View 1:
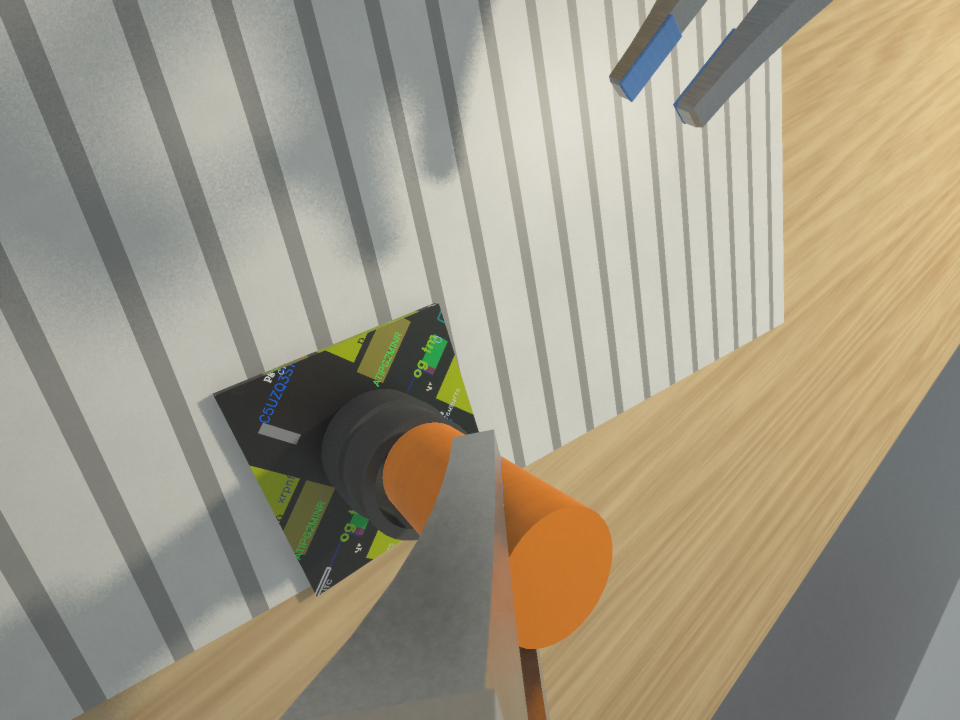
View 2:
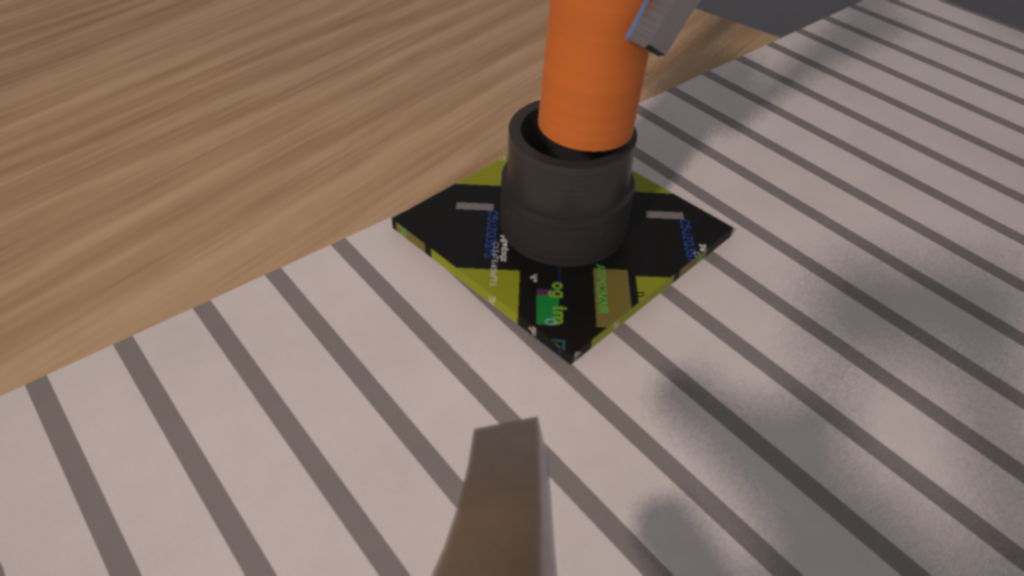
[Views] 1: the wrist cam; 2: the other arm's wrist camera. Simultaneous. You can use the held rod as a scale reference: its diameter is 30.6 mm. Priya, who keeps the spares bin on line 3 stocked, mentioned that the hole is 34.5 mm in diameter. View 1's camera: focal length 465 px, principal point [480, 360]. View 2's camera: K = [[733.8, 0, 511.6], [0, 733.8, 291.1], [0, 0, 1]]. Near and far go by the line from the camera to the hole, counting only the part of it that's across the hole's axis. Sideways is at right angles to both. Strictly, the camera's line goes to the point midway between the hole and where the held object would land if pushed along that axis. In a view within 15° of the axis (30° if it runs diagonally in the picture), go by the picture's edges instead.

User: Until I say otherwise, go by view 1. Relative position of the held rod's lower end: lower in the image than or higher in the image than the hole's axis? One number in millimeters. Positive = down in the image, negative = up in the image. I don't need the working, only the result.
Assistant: -3

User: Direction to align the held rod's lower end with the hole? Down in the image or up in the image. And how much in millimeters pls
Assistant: Down, 3 mm

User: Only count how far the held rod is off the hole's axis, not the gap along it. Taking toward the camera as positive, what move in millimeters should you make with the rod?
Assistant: -5 mm

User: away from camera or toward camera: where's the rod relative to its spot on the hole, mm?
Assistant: toward camera, 5 mm

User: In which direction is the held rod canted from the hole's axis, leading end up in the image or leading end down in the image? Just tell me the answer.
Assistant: Up

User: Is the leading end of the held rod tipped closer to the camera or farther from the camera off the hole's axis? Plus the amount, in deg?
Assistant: Farther, 1°

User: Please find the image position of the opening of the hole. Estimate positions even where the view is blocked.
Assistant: [424, 479]

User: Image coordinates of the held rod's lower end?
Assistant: [428, 468]

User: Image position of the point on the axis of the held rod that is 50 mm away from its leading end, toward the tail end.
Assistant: [518, 543]

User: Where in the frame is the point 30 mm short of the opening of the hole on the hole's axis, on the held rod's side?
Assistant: [472, 515]

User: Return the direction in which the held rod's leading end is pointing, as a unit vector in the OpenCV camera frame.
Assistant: [-0.51, -0.15, 0.85]

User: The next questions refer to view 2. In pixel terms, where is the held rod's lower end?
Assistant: [585, 124]

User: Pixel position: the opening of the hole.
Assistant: [572, 130]

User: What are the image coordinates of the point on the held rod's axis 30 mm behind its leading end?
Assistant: [599, 34]

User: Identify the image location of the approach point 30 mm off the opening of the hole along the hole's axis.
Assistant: [581, 44]

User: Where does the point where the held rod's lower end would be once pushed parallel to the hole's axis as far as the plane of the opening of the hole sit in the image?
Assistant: [584, 138]

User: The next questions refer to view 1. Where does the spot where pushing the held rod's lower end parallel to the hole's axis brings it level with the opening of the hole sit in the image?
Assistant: [421, 463]

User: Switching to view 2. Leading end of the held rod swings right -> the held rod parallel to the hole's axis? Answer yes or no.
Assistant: Yes

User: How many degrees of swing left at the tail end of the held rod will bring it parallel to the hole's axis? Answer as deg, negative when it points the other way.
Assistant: 2
